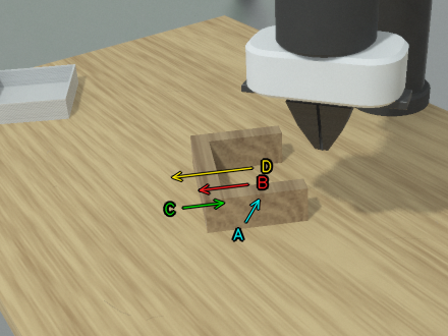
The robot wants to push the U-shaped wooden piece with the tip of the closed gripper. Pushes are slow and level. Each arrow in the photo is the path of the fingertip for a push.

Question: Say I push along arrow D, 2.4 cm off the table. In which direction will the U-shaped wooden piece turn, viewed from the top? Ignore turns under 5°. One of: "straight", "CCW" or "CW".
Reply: straight
